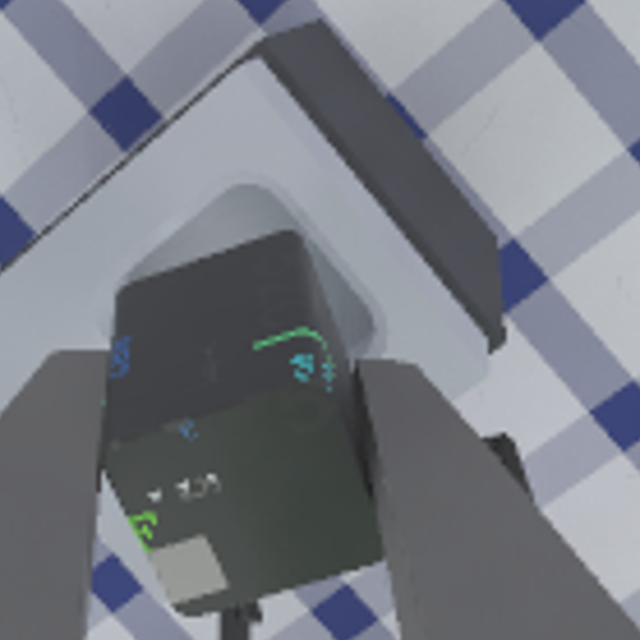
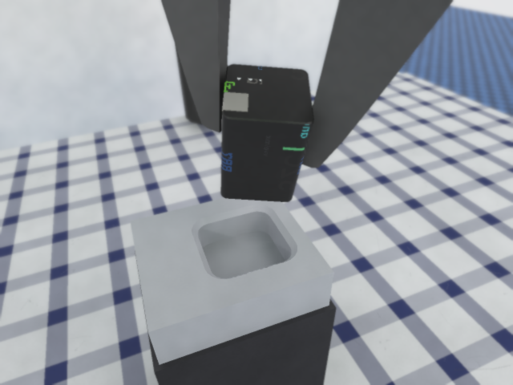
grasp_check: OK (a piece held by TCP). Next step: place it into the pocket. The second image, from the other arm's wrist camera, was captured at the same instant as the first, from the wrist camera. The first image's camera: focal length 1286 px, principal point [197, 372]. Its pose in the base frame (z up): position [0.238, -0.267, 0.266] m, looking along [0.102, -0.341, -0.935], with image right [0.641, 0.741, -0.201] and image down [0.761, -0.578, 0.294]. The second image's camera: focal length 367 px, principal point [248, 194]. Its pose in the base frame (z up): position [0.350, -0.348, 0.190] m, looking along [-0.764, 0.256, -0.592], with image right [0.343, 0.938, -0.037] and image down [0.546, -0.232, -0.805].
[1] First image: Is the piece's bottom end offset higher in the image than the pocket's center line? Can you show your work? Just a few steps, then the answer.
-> Leading end at [237, 338], pocket at [237, 320]
Gap along the axis ≈ 26.0 mm
Pushed straight in, it lands at [270, 287]
Its miss has a component of 35.1 px toward the top of the picture
Scale that way ≈ 7.05 px/mm
Offset = 35.1 / 7.05 = 5.0 mm
Answer: Yes
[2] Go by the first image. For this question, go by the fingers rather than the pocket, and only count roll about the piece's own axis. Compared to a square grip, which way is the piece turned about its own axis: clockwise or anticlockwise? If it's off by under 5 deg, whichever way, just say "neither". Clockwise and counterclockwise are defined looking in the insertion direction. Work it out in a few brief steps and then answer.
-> Across its leading end, its midline runs from [147, 368] to [329, 307]
Square in the fingers, that would run from [140, 335] to [334, 341]
So it's rolled about 23° anticlockwise
Answer: Anticlockwise
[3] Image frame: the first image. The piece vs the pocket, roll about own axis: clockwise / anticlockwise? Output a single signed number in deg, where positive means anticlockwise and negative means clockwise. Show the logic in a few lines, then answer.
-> Across its leading end, its midline runs from [147, 368] to [329, 307]
Matched to the pocket, that would run from [166, 394] to [312, 279]
So it's rolled about 21° clockwise
Answer: -21
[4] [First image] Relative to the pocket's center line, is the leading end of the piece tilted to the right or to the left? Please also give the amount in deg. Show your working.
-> Leading end at [237, 338]
30 mm back along its center line: [247, 487]
If it were straight, that would be at [183, 422]
The difference has a component of 61.4 px to the right
At about 10.17 px/mm, that's 61.4 / 10.17 = 6.0 mm
Its tail end leans asin(6.0 / 30) = 12° that way, so its leading end points to the left
Answer: 12 deg left
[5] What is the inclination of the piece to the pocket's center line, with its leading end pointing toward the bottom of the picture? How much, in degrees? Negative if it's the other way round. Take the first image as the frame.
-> -13
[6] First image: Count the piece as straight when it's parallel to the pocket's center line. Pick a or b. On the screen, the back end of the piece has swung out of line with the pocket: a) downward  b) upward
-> a
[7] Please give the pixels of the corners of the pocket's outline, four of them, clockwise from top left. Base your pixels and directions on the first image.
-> [91, 302], [250, 168], [390, 339], [225, 461]
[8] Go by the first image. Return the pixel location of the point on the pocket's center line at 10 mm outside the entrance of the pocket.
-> [224, 340]
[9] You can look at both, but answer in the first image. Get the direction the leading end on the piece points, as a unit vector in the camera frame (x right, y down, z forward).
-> [-0.01, -0.51, 0.86]
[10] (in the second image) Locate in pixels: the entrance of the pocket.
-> [242, 237]
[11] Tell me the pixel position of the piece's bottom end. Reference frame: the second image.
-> [256, 173]
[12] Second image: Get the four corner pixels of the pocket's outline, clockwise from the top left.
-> [193, 223], [264, 205], [297, 253], [214, 278]
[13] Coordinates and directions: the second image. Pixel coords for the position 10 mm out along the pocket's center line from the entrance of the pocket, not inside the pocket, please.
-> [241, 216]
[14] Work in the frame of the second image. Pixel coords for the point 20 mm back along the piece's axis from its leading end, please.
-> [262, 128]
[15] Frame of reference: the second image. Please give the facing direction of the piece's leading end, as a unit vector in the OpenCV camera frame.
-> [-0.07, 0.60, 0.80]
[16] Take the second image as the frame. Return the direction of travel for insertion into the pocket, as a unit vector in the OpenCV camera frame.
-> [0.04, 0.81, 0.59]
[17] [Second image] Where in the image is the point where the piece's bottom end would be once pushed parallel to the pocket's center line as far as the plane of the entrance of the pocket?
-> [258, 231]
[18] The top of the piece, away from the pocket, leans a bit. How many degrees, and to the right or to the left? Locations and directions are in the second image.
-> 6° to the right
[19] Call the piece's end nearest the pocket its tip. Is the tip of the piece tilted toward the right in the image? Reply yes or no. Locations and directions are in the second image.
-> no
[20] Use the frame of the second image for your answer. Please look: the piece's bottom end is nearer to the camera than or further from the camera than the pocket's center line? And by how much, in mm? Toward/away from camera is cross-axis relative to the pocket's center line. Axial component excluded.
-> 2.9 mm further
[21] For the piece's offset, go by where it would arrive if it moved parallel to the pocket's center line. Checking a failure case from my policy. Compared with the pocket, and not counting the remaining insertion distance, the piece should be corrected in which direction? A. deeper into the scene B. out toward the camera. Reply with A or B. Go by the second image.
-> B
